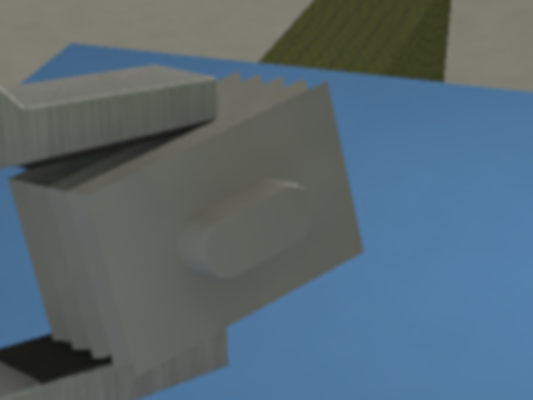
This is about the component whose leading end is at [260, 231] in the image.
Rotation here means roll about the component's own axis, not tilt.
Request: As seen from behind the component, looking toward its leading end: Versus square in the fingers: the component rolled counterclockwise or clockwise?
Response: clockwise
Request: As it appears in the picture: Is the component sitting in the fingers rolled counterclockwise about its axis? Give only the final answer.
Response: yes
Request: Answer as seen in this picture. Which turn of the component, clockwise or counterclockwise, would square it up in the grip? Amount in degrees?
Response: clockwise, 11°
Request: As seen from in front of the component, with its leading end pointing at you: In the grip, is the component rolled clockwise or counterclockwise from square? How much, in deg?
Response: counterclockwise, 11°
